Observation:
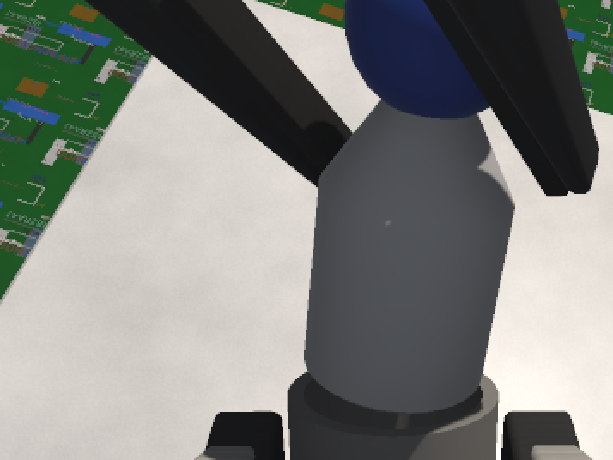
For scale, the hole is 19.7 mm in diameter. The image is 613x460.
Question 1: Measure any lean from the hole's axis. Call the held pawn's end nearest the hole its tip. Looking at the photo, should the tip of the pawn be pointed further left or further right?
It should be pointed further right.
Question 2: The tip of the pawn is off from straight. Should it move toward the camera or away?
toward
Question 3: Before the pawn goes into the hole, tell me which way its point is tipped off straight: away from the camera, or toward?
Away
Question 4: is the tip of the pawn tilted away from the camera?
yes
